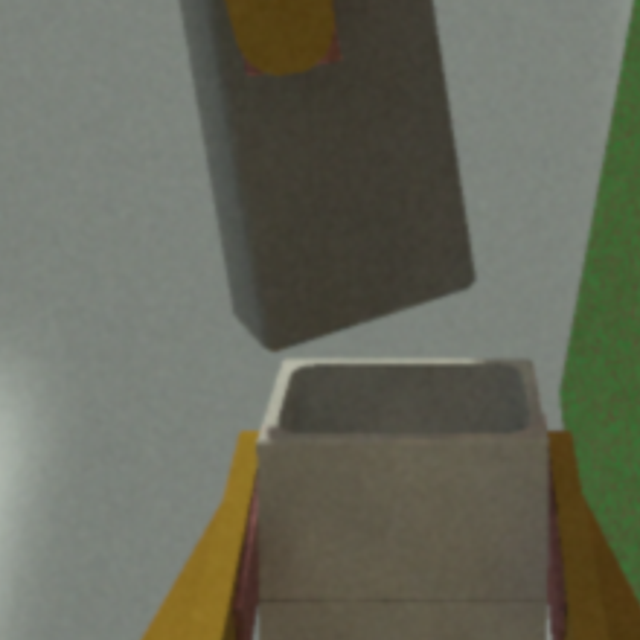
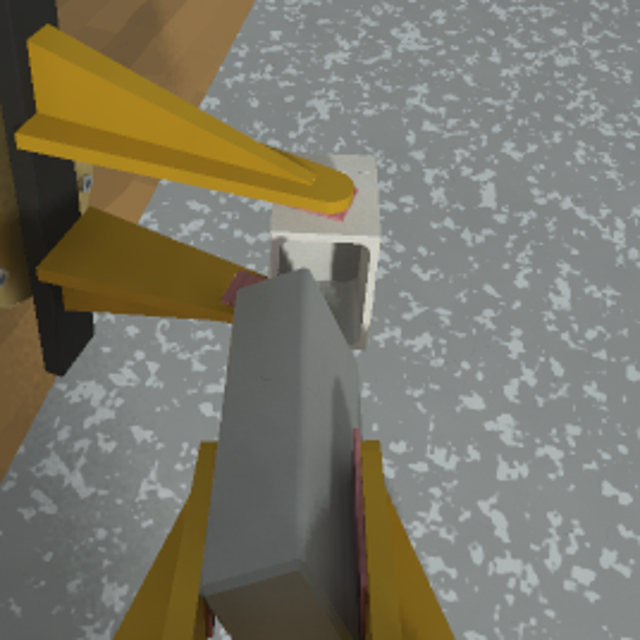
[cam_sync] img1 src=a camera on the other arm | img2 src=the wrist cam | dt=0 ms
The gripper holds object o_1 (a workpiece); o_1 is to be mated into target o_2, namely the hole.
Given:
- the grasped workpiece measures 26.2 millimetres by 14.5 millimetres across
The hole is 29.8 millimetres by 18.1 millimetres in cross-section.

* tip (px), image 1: [355, 303]
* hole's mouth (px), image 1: [405, 396]
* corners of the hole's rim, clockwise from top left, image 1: [293, 364], [520, 364], [532, 433], [273, 433]
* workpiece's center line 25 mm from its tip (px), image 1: [321, 97]
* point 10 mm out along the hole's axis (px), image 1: [405, 317]
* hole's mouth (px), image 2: [321, 295]
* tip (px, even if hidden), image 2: [298, 327]
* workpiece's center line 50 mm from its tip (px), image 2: [291, 571]
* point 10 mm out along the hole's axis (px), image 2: [320, 334]
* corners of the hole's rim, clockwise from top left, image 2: [278, 239], [371, 244], [359, 346], [274, 342]
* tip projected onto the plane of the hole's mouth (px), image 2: [300, 274]
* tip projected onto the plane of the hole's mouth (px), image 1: [356, 413]

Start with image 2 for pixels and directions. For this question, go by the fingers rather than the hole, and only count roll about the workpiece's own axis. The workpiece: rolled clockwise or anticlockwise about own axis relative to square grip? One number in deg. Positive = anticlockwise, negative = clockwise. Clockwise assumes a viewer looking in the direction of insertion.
22

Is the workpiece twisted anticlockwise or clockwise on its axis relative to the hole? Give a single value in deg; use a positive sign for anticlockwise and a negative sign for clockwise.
25

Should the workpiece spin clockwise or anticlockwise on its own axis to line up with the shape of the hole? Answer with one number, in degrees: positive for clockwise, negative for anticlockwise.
25

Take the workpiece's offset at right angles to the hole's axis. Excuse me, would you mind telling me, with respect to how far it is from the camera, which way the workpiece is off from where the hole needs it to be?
Too near the camera

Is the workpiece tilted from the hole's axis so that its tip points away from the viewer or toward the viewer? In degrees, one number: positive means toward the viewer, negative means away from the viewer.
-9

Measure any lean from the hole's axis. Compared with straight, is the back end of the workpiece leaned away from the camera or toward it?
Toward the camera

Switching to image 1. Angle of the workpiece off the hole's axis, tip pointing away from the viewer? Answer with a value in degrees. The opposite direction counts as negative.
-1
